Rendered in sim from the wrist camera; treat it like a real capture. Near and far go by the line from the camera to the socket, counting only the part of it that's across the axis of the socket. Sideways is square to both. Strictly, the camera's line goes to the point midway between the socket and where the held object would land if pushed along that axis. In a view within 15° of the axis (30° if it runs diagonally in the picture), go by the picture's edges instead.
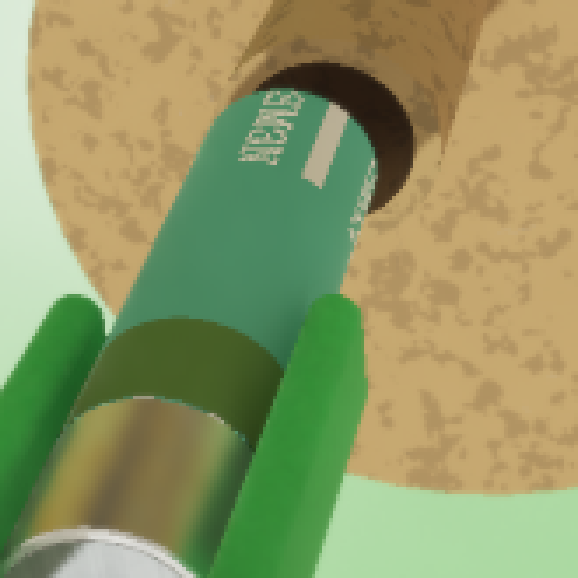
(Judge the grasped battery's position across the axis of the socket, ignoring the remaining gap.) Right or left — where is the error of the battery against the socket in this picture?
Left
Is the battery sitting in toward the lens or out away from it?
out
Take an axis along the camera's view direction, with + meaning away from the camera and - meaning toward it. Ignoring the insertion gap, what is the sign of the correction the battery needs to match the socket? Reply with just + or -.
-
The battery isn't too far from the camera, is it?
Yes, it is.
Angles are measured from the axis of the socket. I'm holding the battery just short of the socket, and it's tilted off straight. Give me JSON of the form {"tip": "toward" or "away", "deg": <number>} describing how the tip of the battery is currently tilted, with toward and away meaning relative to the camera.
{"tip": "toward", "deg": 6}
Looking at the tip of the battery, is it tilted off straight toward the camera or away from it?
Toward
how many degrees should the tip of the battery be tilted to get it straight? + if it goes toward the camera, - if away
-6°
